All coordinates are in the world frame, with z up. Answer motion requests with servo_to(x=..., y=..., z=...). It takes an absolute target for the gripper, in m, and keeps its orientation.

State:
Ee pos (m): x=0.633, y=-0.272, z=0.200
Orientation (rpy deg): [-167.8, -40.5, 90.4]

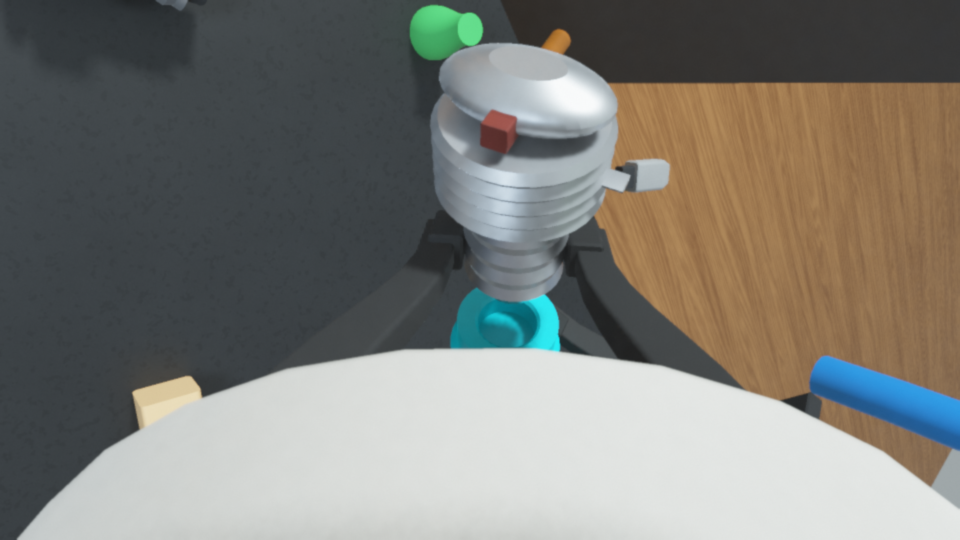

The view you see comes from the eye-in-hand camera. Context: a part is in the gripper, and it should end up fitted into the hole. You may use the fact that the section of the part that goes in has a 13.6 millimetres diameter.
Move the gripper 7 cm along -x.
servo_to(x=0.563, y=-0.272, z=0.200)
